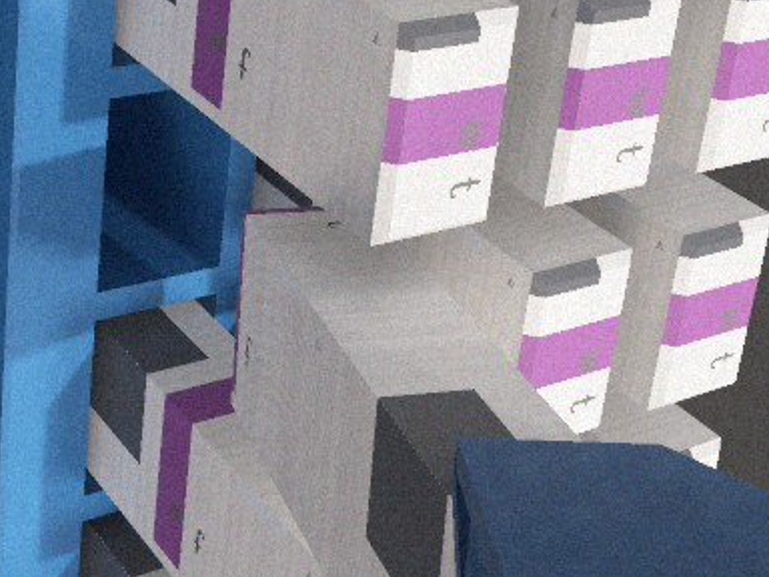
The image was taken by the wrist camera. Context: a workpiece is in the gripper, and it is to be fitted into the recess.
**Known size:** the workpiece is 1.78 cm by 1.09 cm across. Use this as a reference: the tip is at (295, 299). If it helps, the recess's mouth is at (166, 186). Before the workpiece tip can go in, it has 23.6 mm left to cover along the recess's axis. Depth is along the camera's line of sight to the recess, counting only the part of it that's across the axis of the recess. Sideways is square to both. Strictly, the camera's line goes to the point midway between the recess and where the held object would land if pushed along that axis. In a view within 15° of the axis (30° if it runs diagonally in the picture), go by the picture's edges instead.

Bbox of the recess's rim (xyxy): [96, 79, 236, 293]
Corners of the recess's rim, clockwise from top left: (109, 98), (236, 79), (219, 266), (96, 293)
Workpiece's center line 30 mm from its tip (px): (420, 478)
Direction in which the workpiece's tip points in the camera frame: [-0.29, -0.26, 0.92]
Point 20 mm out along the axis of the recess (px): (274, 283)
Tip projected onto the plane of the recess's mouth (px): (165, 183)
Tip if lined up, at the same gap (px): (296, 302)

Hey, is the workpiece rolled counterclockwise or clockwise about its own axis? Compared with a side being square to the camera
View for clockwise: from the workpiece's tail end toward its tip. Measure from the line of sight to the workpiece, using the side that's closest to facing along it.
Clockwise

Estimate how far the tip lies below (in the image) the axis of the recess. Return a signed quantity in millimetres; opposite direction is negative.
0

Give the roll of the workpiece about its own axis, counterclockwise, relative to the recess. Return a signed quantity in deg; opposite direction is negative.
-0.7

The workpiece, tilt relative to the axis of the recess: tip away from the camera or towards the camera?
Away

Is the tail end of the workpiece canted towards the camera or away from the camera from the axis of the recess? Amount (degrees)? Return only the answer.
Towards, 15.8 degrees
